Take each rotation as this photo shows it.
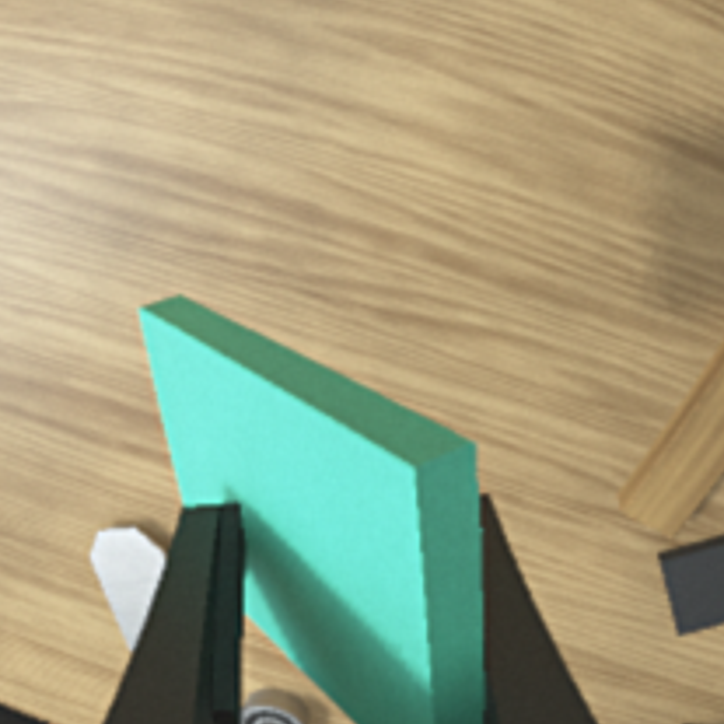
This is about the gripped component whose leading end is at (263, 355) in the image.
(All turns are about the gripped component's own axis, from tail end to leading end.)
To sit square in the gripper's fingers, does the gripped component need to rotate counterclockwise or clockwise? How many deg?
Clockwise, 32 degrees
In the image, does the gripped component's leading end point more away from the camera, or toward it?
Toward
